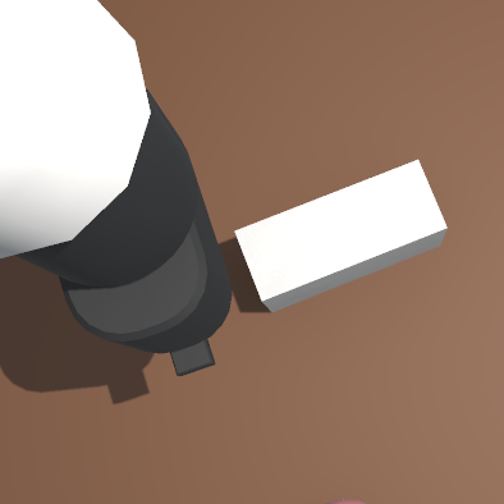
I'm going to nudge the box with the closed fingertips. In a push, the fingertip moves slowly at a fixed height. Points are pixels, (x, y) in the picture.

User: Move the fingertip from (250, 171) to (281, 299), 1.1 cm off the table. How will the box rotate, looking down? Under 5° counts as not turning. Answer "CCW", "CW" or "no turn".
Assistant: CCW
